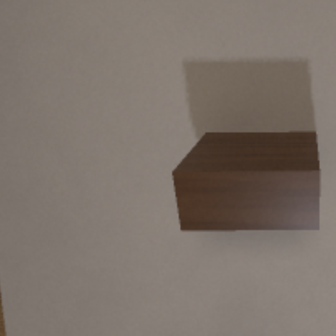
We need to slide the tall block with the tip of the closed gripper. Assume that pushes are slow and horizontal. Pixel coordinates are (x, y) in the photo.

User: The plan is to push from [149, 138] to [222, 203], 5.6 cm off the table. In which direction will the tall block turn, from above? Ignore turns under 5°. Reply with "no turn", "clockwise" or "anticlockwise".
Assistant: anticlockwise
